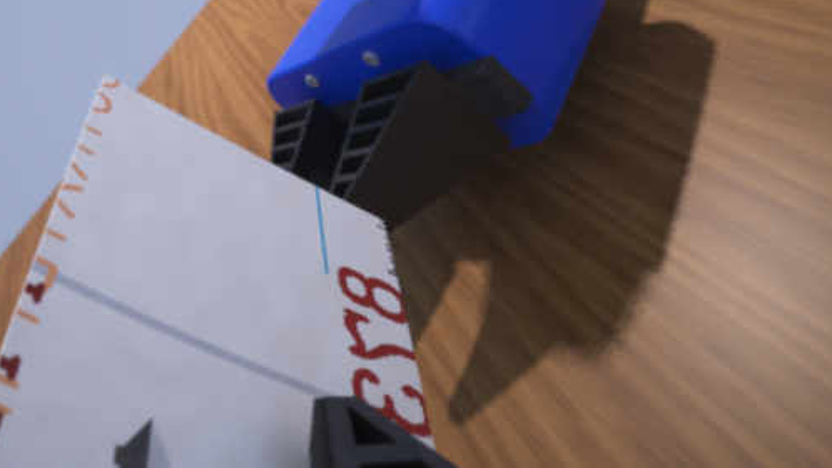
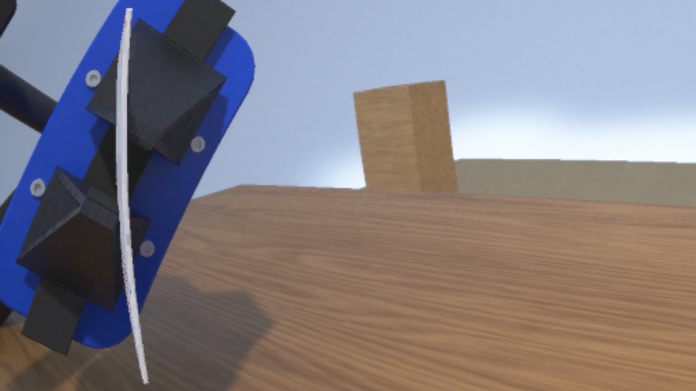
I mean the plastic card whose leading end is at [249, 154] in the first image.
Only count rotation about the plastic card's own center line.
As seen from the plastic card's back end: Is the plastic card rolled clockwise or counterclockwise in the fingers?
Clockwise
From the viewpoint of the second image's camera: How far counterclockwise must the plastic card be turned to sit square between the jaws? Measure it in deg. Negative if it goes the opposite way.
-31
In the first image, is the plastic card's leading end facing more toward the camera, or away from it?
Away
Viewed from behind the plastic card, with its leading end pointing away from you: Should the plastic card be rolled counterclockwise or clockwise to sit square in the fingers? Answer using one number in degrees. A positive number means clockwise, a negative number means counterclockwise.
-31
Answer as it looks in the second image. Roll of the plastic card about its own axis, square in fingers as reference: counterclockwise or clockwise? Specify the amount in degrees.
Counterclockwise, 31°
